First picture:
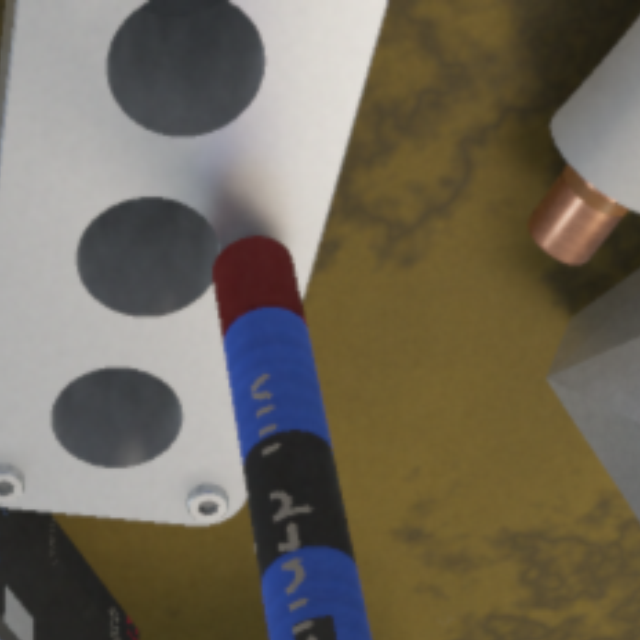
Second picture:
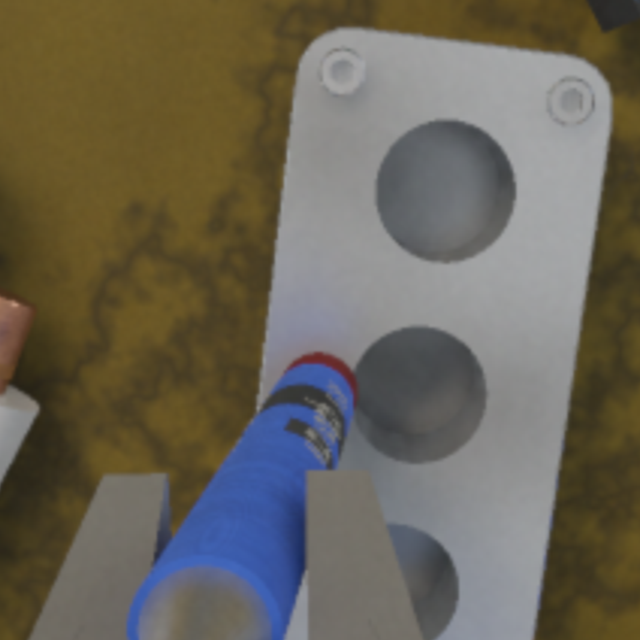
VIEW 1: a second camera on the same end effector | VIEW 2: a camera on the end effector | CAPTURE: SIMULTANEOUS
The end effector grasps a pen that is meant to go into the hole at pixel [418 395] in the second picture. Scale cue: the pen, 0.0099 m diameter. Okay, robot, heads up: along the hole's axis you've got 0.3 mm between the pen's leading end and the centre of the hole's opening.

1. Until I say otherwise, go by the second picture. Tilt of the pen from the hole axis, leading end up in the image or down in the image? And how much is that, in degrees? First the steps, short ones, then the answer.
Leading end at x=319, y=391
50 mm back along its center line: x=290, y=451
If it were straight, that would be at x=314, y=452
The difference has a component of 0.9 px up in the image
At about 9.86 px/mm, that's 0.9 / 9.86 = 0.1 mm
Its rear end leans asin(0.1 / 50) = 0° that way
Final answer: 0°
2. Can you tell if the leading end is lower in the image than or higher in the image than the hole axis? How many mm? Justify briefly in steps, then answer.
Leading end at x=319, y=391, hole at x=418, y=395
Gap along the axis ≈ 0.3 mm
Pushed straight in, it lands at x=319, y=390
Its miss has a component of 4.5 px up in the image
Scale that way ≈ 7.95 px/mm
Offset = 4.5 / 7.95 = 0.6 mm
Final answer: 0.6 mm higher
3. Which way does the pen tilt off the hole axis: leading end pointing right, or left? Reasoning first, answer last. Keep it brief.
Leading end at x=319, y=391
50 mm back along its center line: x=290, y=451
If it were straight, that would be at x=314, y=452
The difference has a component of 24.4 px left
At about 9.91 px/mm, that's 24.4 / 9.91 = 2.5 mm
Its rear end leans asin(2.5 / 50) = 3° that way, so its leading end points right
Final answer: right
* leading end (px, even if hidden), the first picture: x=252, y=265
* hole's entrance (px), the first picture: x=148, y=259
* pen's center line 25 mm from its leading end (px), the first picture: x=277, y=405
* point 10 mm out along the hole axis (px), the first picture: x=150, y=312
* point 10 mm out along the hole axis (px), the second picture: x=421, y=405
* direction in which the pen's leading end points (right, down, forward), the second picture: [0.06, -0.21, 0.98]
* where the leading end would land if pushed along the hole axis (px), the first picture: x=251, y=263
